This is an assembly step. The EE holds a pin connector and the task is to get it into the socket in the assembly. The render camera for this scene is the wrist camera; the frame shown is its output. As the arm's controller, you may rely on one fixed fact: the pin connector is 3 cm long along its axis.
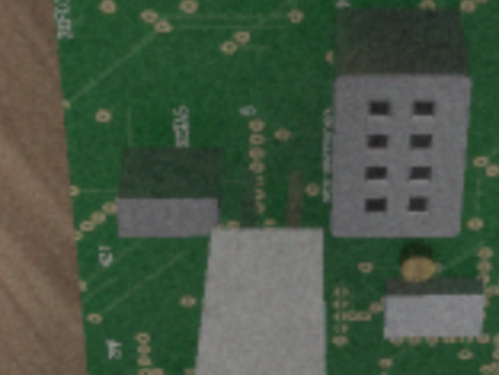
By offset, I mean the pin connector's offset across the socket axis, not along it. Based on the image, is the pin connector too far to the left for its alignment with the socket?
Yes

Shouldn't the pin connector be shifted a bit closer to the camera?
Yes

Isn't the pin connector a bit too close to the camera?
No
